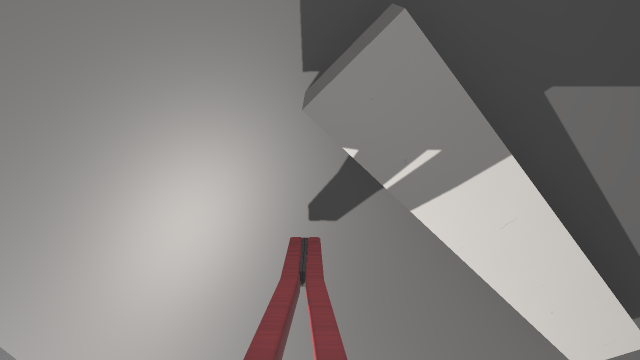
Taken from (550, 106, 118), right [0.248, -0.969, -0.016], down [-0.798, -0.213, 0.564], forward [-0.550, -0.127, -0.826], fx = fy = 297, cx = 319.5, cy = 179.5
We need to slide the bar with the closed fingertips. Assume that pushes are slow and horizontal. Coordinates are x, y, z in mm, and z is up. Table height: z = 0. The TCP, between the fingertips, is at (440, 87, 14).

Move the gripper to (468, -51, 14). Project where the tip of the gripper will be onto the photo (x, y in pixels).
(581, 258)

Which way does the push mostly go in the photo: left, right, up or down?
right

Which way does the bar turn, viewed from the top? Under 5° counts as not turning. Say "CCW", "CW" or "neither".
neither
